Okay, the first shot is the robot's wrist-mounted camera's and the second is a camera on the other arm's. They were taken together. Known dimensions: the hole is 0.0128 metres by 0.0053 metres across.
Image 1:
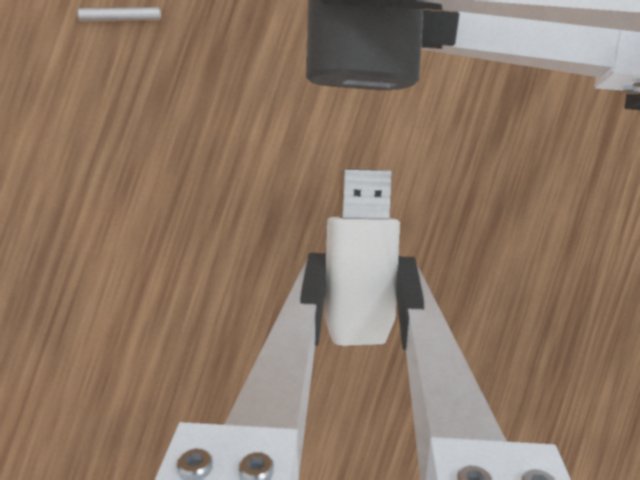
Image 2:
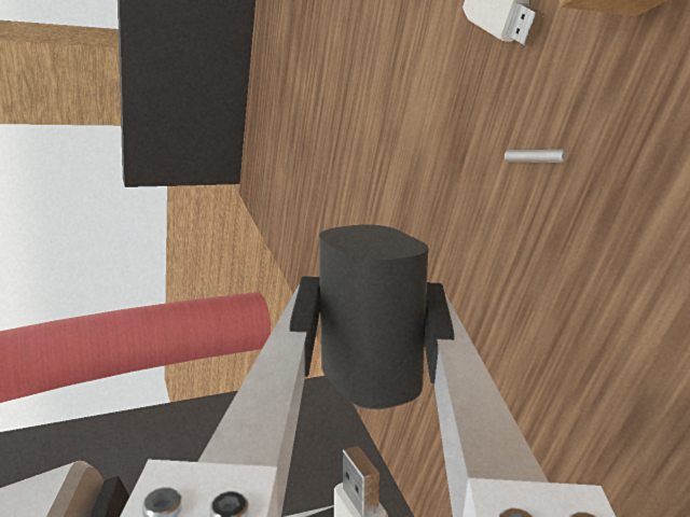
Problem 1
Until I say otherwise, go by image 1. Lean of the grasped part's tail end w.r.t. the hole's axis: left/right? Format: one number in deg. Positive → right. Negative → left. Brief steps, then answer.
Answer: Tip at (365, 169)
30 mm back along its center line: (360, 290)
If it were straight, that would be at (360, 290)
The difference has a component of 0.1 px right
At about 4.0 px/mm, that's 0.1 / 4.0 = 0.0 mm
Its tail end leans asin(0.0 / 30) = 0° that way
Answer: 0

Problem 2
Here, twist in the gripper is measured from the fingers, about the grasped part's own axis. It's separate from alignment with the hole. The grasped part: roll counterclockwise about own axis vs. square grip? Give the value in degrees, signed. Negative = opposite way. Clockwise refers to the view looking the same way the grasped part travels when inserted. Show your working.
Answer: Across its tip, its midline runs from (342, 168) to (388, 170)
Square in the fingers, that would run from (341, 168) to (390, 170)
So it's rolled about 17° clockwise
Answer: -17

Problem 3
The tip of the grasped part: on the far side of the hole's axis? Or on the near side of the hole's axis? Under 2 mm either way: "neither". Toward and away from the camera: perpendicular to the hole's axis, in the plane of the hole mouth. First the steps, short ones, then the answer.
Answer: Image 1: tip at (365, 169), hole at (369, 83)
Image 2: tip at (360, 460), hole at (375, 383)
Let g be the gap along the axis, d the offset away from image 1's camera, and s the offset to the right in image 1
s ≈ 0.0 mm
In image 1 it looks 20.3 mm out along the axis: 0.98 g + 0.18 d = 20.3
In image 2 it looks -3.5 mm across the axis (right is positive): 0.99 d + 0.15 s = -3.5
Solving: g = 21.4 mm, d = -3.5 mm
Answer: Near side
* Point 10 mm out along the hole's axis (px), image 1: (367, 124)
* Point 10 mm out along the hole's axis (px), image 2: (375, 420)
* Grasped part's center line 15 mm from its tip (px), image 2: (360, 510)
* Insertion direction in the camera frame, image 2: [0.00, -0.95, -0.31]
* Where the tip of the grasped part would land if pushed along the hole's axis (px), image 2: (360, 384)
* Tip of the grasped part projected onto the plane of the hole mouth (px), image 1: (369, 81)

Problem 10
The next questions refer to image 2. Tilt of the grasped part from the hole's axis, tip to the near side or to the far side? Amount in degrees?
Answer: 0 deg
